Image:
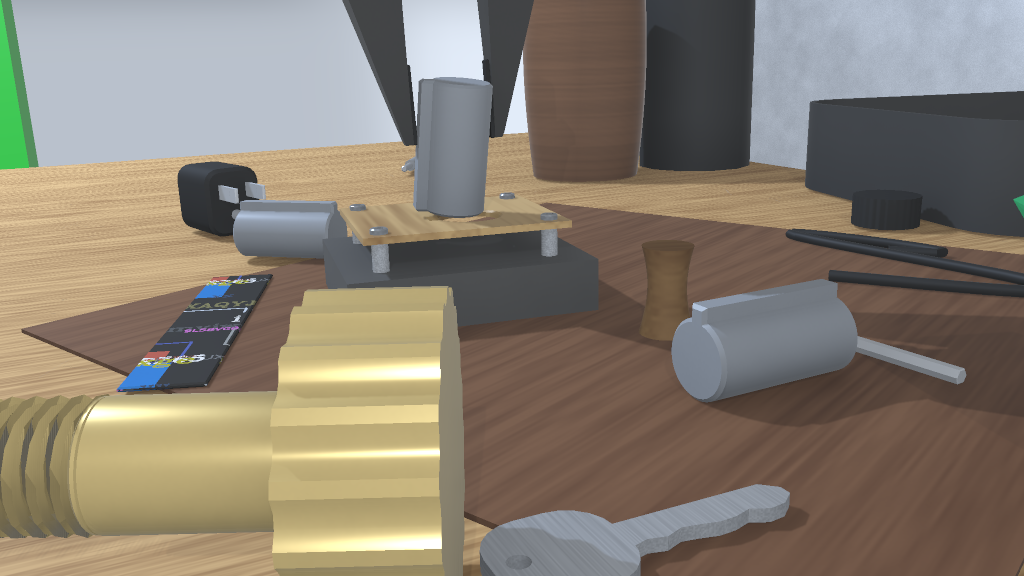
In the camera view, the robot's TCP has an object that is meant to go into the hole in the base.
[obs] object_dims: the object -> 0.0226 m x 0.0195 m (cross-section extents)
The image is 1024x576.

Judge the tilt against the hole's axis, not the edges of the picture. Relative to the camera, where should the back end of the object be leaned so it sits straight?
Away from the camera
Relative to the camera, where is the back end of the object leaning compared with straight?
Toward the camera
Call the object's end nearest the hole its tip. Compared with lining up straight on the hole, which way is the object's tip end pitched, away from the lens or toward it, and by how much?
Away from the lens, 5.5°
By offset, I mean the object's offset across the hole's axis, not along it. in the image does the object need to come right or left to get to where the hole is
right
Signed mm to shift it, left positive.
-5.0 mm
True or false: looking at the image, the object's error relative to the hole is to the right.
False
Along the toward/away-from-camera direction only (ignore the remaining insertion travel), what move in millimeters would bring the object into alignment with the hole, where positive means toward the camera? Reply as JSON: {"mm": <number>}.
{"mm": 3.1}
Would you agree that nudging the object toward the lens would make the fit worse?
No
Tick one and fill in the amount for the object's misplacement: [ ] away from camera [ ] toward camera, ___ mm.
Away from camera, 3.1 mm
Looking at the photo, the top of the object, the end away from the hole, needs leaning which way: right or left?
left
